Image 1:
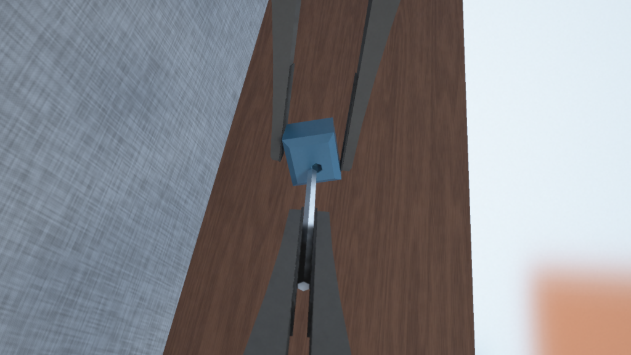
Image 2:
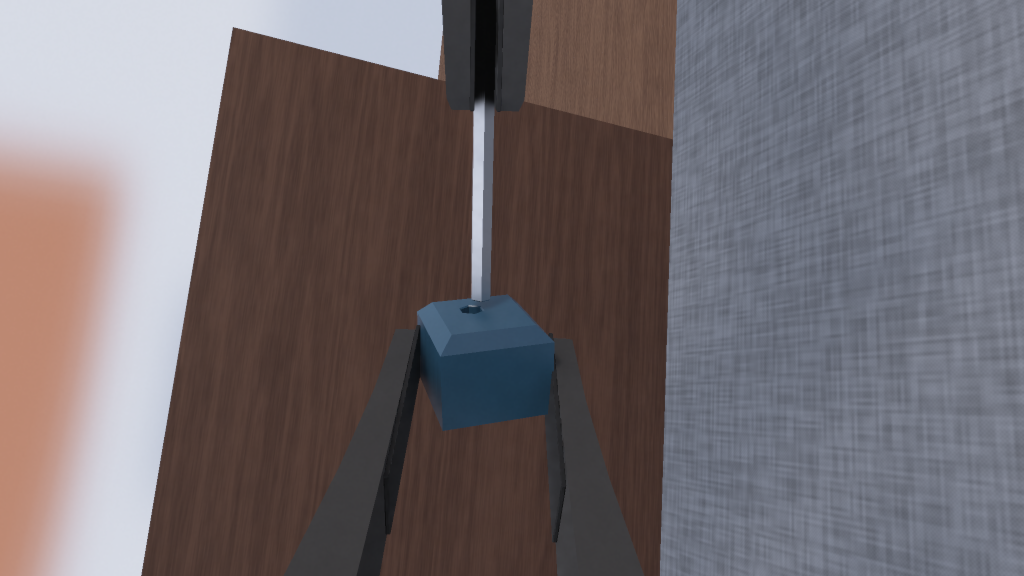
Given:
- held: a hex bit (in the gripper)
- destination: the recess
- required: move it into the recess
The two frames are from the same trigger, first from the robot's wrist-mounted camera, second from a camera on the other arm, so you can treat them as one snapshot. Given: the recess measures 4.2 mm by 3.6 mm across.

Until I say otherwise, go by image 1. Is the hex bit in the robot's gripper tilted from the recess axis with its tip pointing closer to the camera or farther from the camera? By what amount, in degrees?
Farther, 2 degrees
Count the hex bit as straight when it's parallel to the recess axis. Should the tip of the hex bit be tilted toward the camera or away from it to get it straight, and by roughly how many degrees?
Toward the camera, 2°
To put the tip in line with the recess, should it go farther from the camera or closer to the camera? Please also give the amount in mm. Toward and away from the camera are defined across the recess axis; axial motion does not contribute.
Closer, 1.0 mm
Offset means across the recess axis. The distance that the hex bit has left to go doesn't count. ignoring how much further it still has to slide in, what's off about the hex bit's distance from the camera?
it's too far
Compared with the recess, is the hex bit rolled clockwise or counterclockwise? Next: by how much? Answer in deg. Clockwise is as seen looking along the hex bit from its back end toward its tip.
Can't tell exactly from this view: somewhere between 30 degrees clockwise and 2 degrees clockwise. I'd look again from closer, or from another side.
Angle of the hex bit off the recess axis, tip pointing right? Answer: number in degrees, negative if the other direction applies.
1
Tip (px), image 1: (312, 172)
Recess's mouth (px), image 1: (316, 168)
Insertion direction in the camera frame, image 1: [0.01, -0.53, 0.85]
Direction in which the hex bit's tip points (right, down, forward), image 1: [0.03, -0.51, 0.86]
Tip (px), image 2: (480, 298)
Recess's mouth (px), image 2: (471, 309)
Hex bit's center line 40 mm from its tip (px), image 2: (484, 64)
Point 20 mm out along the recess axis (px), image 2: (470, 198)
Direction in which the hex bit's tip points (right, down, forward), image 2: [-0.03, 0.93, 0.35]
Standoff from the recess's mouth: 1.6 mm
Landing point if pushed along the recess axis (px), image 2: (480, 306)
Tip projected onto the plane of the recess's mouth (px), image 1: (312, 170)
